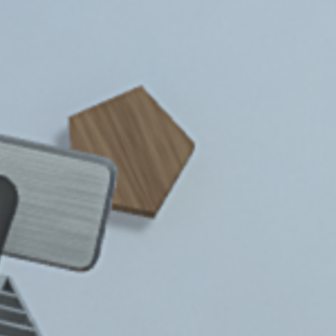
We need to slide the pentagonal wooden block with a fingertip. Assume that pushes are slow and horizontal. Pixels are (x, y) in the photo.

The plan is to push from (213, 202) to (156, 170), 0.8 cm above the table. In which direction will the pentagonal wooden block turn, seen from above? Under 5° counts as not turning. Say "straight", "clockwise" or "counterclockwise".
straight
